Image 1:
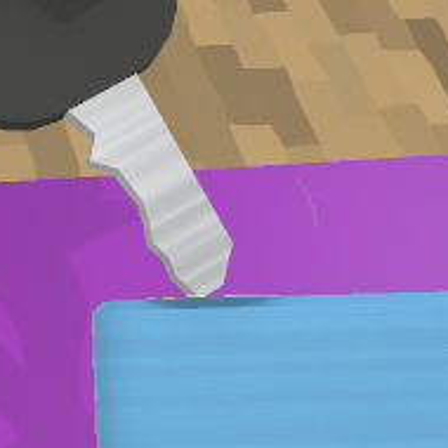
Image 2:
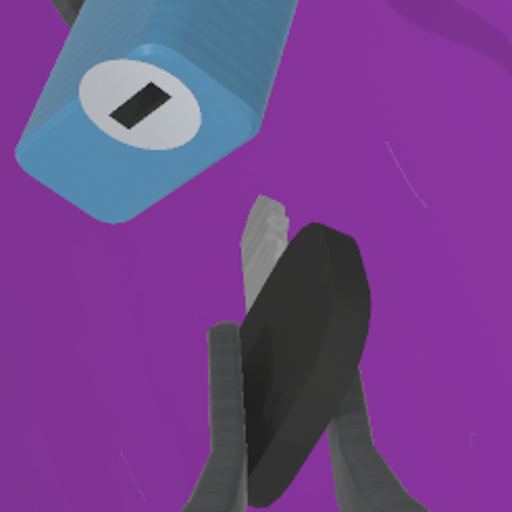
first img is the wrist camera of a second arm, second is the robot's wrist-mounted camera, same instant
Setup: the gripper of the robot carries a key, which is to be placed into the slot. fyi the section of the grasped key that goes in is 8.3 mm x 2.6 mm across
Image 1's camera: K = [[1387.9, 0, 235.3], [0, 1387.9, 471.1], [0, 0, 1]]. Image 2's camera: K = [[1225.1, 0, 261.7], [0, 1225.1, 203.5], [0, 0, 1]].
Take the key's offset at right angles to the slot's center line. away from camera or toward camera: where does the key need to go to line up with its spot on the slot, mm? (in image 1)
toward camera, 19.2 mm
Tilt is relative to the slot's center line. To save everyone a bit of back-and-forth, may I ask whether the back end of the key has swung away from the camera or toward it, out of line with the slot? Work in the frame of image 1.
Toward
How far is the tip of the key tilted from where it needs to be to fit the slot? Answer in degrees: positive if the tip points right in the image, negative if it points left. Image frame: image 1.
+28°
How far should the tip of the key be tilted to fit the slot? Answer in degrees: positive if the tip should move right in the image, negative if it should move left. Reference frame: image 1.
-28°
